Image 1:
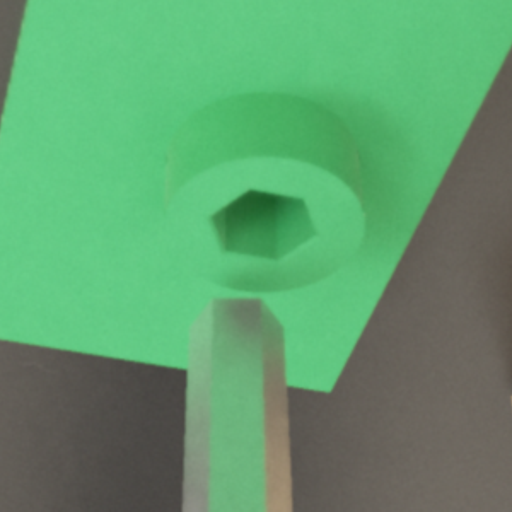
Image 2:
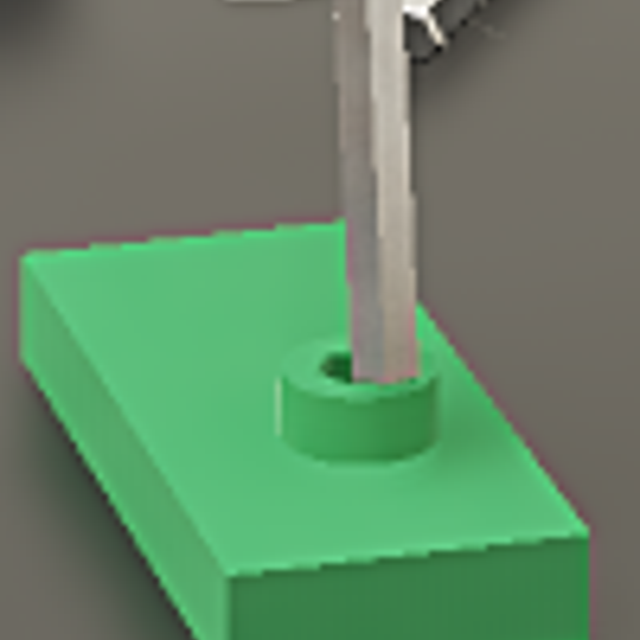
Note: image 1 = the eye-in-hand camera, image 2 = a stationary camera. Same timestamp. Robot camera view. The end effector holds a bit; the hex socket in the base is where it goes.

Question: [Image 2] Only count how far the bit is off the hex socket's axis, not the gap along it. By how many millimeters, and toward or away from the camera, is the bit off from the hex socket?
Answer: 7.1 mm toward the camera.

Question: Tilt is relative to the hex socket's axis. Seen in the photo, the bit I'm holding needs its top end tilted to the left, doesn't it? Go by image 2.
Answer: No

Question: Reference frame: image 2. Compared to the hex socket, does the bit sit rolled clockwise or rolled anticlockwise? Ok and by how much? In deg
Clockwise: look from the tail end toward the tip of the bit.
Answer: 15° anticlockwise

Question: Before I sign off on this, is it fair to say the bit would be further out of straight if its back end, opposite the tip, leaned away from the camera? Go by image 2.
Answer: Yes

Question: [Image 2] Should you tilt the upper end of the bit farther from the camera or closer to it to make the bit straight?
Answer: closer

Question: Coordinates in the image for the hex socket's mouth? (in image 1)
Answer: (264, 228)

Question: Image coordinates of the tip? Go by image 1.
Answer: (236, 323)

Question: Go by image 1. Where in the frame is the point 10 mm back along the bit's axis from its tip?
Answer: (237, 442)

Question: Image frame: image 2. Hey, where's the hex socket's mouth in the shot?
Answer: (359, 366)

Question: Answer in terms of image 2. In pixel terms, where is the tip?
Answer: (385, 375)

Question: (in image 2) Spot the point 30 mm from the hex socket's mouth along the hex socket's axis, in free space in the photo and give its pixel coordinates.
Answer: (362, 33)

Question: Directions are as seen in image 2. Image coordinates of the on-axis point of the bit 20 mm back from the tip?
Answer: (374, 145)

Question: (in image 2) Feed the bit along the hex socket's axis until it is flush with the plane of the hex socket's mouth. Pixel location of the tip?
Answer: (385, 400)

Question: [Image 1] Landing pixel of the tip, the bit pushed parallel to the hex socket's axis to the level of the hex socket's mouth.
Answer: (236, 296)

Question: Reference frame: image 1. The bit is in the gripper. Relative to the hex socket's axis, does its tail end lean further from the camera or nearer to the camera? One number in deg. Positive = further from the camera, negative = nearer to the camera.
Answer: -6

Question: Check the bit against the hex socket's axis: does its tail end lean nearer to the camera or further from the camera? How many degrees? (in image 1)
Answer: 6° nearer
